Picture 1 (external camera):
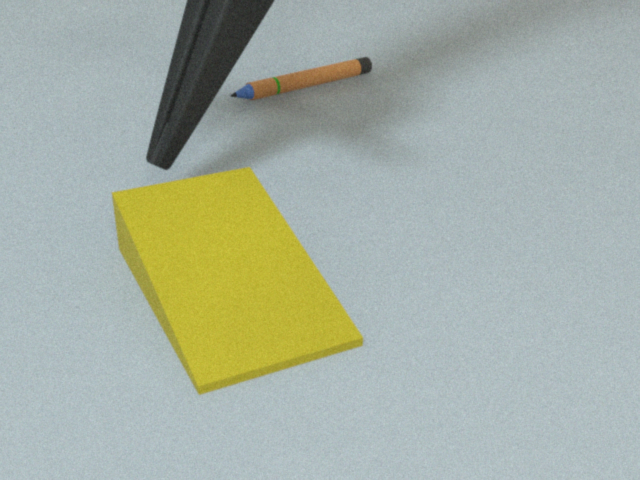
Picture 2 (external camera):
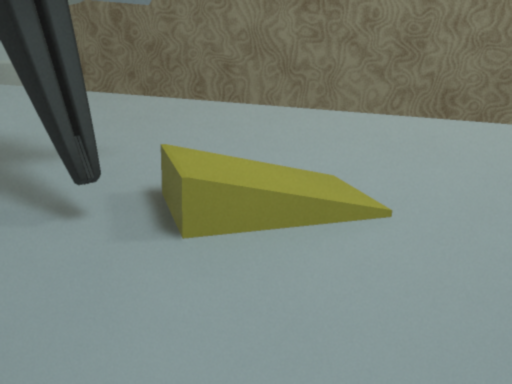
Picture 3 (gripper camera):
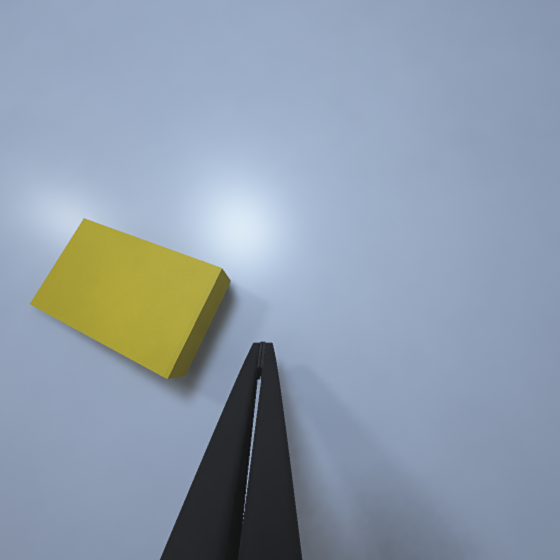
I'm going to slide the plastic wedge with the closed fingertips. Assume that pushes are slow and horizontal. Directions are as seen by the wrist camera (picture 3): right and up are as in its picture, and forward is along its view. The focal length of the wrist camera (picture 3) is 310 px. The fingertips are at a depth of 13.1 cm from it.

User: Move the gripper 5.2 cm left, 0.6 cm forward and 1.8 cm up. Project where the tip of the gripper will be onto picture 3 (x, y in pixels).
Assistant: [147, 303]

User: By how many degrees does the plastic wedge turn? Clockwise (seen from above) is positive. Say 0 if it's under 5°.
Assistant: 0

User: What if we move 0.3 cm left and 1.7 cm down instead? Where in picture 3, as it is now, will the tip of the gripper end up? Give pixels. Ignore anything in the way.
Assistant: [256, 388]
